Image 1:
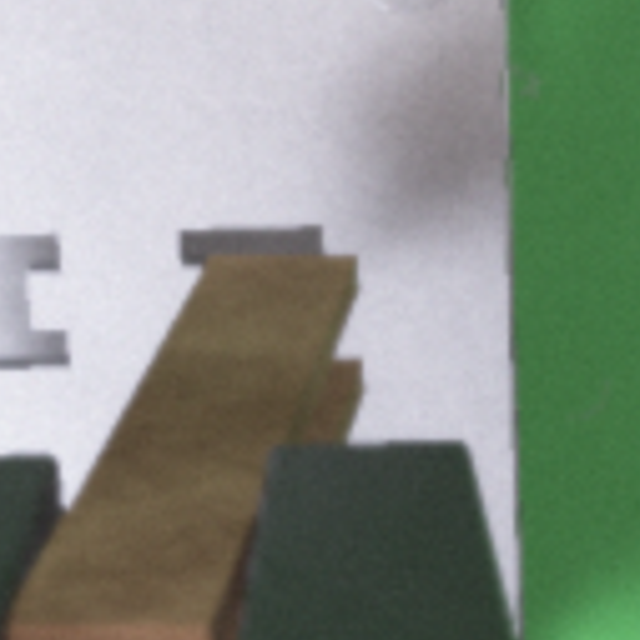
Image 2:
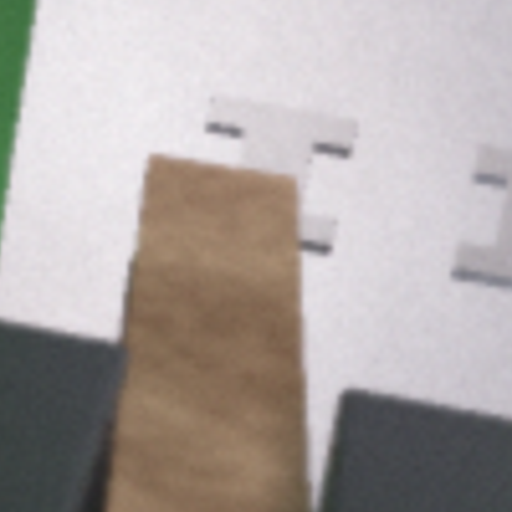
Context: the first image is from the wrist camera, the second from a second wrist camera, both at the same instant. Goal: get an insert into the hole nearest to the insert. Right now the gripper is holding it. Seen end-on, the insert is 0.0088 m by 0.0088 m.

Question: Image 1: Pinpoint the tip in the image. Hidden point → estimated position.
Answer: [288, 323]

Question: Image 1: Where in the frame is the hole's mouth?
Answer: [254, 295]

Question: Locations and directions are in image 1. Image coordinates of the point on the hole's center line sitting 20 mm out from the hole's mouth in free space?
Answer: [216, 412]

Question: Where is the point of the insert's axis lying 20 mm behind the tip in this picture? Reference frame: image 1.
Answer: [231, 451]

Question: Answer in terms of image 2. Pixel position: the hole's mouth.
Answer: [271, 175]

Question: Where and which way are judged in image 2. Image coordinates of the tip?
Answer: [210, 232]

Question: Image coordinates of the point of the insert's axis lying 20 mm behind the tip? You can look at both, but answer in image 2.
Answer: [204, 370]

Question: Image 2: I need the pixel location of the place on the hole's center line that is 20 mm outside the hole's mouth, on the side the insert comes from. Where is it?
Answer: [253, 294]

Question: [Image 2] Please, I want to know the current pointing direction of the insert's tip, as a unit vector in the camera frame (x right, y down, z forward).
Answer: [-0.11, -0.41, 0.91]

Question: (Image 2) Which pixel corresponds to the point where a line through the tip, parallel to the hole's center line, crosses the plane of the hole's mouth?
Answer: [220, 184]

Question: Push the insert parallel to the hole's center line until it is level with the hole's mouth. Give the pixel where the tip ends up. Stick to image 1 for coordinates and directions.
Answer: [301, 277]

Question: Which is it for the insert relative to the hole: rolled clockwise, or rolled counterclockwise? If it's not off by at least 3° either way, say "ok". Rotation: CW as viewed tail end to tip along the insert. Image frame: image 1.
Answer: ok

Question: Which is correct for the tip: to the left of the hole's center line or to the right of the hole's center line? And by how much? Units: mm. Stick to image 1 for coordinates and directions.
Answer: 2.5 mm right

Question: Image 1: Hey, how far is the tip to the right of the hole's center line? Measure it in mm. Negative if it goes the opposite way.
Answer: 2.5

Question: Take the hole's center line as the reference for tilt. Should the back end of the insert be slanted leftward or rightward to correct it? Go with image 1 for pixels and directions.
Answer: It should be slanted rightward.

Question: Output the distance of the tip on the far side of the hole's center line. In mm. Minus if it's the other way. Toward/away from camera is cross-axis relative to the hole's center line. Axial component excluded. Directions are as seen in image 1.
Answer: -2.1

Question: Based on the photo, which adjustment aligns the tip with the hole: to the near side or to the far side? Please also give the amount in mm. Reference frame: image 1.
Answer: 2.1 mm to the far side
